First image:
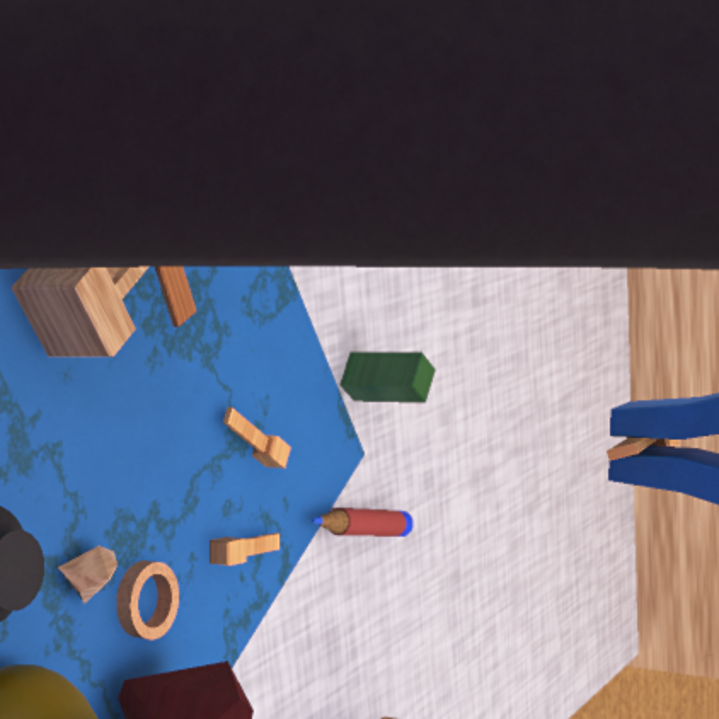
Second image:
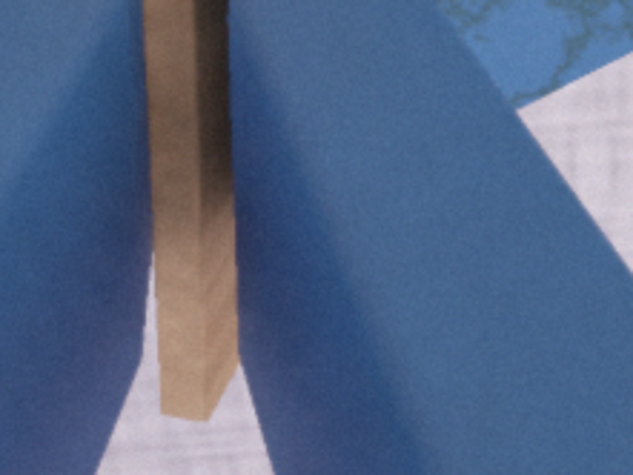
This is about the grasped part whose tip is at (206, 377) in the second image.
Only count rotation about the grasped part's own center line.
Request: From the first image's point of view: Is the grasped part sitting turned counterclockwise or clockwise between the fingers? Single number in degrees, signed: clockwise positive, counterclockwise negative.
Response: -18.1

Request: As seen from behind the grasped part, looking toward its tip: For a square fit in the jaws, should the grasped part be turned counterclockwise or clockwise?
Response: counterclockwise

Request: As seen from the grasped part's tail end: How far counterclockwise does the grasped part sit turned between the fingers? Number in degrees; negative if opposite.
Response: -18.1

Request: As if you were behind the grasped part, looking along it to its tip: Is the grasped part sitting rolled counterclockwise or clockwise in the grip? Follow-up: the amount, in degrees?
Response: 18.1 degrees clockwise
